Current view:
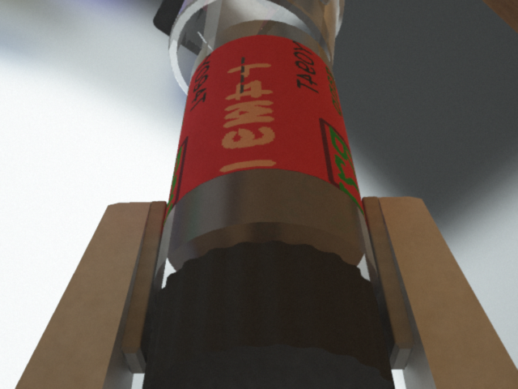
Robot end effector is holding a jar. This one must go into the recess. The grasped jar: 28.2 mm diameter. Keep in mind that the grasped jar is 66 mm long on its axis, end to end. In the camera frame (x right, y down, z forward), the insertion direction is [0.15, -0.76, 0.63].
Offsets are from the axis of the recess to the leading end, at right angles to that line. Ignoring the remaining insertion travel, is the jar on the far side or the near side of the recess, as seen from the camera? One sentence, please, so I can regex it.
It is on the near side.
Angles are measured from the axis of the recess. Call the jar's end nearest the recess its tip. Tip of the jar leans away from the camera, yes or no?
Yes
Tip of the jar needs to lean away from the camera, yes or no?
No
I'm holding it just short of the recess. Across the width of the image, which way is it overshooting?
To the right.
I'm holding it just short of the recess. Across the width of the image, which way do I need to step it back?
To the left.
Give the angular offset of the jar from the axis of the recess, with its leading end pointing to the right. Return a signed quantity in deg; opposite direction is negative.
-7
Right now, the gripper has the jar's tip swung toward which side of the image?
Left
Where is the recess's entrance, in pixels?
(248, 66)
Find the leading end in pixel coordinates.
(262, 83)
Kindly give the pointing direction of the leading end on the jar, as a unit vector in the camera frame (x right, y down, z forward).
[-0.01, -0.69, 0.73]
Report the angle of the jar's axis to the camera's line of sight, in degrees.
31
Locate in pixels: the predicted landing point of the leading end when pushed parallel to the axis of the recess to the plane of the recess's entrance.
(268, 54)
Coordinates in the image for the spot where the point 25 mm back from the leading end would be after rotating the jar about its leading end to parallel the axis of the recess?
(240, 174)
